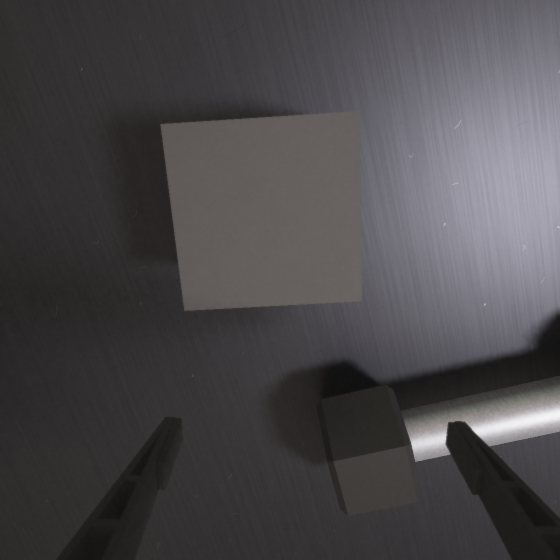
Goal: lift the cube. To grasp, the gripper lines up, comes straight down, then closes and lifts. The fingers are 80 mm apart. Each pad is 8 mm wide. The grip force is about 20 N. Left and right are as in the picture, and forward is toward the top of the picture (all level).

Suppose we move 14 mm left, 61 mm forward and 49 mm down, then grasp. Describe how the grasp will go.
It's held firmly, and lifts cleanly.

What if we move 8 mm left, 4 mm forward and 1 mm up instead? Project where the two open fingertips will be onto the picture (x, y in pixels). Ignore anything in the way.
(154, 418) and (420, 422)

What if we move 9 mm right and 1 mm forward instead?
(212, 424) and (477, 428)

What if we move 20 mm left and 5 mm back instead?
(117, 440) and (377, 444)

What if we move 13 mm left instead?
(140, 428) and (403, 432)

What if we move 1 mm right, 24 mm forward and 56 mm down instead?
(210, 295) and (407, 297)
